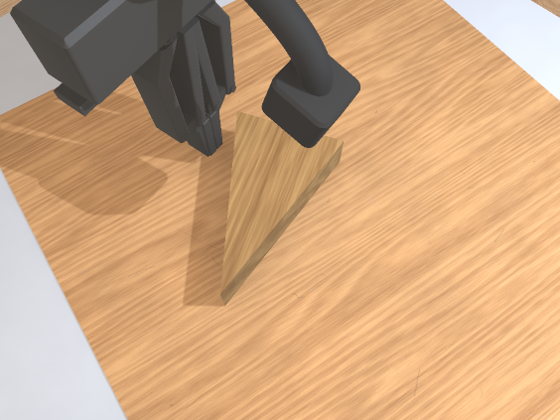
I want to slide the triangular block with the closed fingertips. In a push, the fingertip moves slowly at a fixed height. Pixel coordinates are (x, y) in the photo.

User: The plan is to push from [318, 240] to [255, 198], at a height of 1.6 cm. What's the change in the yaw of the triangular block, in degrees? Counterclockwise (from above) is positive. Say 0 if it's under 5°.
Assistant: -22

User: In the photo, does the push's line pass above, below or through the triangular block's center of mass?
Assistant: Below it

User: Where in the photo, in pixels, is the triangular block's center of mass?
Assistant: [269, 186]

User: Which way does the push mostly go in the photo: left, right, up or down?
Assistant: left
